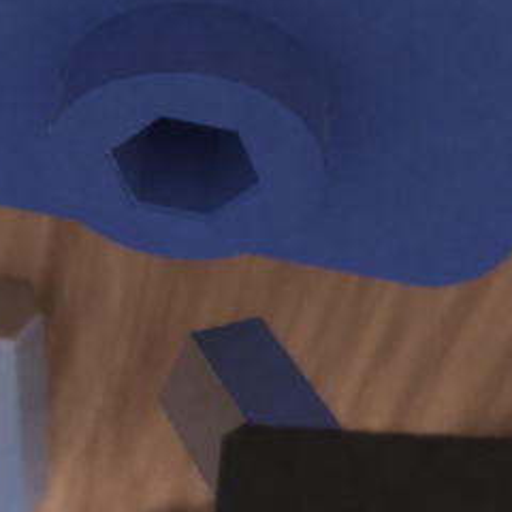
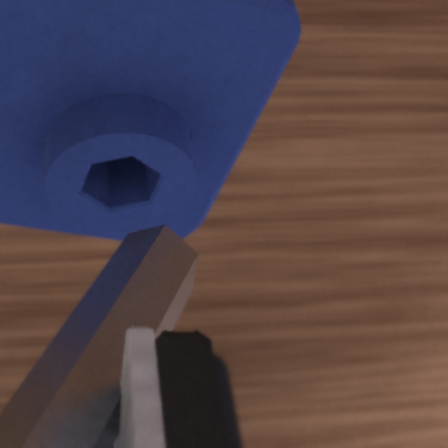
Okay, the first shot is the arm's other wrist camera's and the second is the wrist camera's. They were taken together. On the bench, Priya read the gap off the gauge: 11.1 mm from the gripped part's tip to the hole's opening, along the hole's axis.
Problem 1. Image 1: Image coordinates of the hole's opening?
(185, 170)
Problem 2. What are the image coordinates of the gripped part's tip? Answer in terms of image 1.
(225, 376)
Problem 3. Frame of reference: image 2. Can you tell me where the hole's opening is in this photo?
(120, 184)
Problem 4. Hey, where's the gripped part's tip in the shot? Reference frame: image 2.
(161, 259)
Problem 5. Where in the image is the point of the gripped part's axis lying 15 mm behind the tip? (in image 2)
(106, 350)
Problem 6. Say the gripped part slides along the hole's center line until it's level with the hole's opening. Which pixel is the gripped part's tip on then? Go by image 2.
(150, 163)
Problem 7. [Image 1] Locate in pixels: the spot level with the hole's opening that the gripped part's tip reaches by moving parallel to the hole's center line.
(243, 206)
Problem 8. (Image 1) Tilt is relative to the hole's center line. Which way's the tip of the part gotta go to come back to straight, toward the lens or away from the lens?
Toward
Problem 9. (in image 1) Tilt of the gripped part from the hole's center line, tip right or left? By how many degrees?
Left, 21°
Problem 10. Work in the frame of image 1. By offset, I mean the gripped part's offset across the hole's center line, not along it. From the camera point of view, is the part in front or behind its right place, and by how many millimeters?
Behind, 2.4 mm
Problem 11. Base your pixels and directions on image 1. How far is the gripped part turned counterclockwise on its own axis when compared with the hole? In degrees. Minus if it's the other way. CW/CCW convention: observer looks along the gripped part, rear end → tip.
12
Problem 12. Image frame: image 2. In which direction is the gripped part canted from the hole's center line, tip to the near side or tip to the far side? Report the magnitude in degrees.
Far side, 28°
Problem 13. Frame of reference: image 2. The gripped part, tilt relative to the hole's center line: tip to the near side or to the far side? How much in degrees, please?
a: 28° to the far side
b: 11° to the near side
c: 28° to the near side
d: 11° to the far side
a
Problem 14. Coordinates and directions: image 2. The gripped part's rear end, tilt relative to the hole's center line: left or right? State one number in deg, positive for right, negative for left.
-20
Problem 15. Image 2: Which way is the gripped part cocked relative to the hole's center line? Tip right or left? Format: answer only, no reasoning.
Right
